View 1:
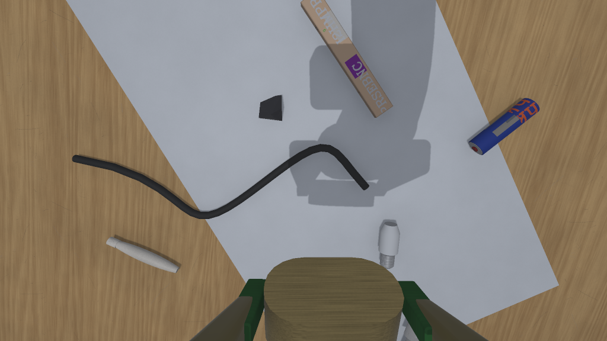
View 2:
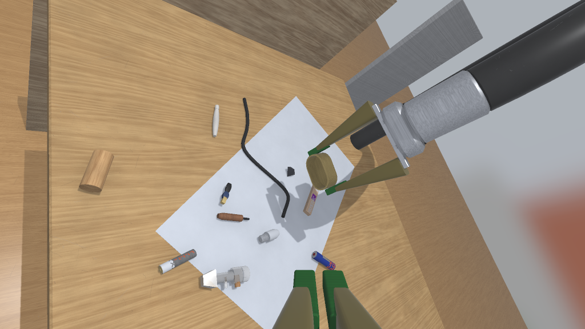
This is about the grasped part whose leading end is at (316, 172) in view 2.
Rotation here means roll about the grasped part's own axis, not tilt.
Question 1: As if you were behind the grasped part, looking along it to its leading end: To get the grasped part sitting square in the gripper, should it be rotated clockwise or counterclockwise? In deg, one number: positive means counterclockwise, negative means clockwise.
-4
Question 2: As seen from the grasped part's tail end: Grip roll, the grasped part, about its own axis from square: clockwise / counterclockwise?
counterclockwise
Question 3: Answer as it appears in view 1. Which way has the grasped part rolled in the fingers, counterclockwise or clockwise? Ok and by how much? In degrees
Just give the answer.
4° counterclockwise
